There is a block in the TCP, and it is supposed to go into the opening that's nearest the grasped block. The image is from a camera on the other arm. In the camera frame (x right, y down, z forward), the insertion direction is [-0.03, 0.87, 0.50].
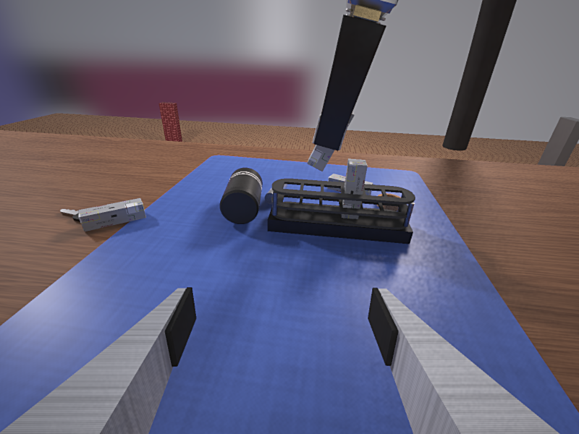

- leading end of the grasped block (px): (315, 165)
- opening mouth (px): (312, 187)
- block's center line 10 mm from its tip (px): (320, 156)
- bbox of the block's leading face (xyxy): [307, 158, 323, 171]
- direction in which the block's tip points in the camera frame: [-0.42, 0.76, 0.50]
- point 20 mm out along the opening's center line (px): (313, 168)
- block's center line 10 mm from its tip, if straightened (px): (316, 155)
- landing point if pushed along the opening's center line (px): (313, 187)
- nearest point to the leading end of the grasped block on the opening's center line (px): (313, 165)

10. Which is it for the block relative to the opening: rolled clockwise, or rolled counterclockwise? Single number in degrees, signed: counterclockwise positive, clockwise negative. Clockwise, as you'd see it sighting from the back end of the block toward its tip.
-3

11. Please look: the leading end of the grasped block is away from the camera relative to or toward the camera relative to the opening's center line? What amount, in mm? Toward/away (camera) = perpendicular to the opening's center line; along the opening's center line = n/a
Hard to tell from this view: somewhere between 7.0 mm toward and 3.0 mm away. A closer look or another angle would help.
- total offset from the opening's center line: 1.7 mm
